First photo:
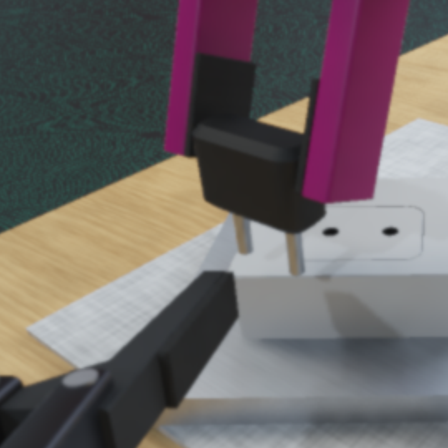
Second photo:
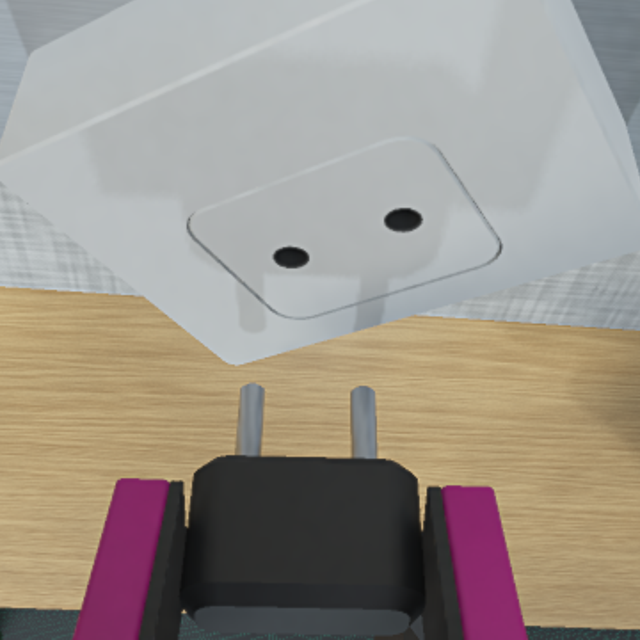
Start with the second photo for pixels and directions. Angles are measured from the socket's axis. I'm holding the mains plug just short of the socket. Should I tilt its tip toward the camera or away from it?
Toward the camera.
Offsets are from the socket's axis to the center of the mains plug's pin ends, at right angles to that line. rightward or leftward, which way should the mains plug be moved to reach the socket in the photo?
rightward
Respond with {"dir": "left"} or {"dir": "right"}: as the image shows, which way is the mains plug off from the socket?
{"dir": "left"}
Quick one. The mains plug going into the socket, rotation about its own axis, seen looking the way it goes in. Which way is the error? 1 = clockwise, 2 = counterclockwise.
1
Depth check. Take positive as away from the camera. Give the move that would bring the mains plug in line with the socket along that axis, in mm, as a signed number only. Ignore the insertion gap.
-33.6
